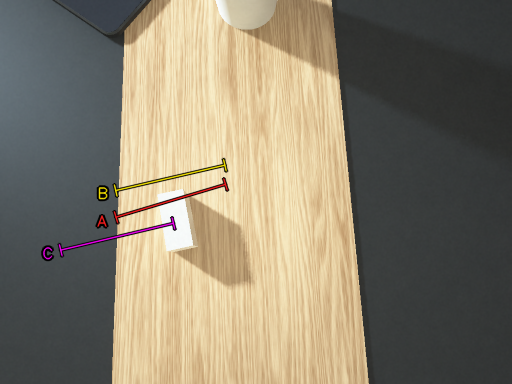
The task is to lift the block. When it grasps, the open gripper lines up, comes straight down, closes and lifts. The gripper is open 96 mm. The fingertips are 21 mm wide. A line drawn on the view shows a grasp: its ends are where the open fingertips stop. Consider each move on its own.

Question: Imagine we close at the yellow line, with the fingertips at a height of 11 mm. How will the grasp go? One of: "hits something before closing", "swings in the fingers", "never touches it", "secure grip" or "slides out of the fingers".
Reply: never touches it

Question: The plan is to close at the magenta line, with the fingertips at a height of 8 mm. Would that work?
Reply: No

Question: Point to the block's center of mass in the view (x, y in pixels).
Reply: [178, 221]
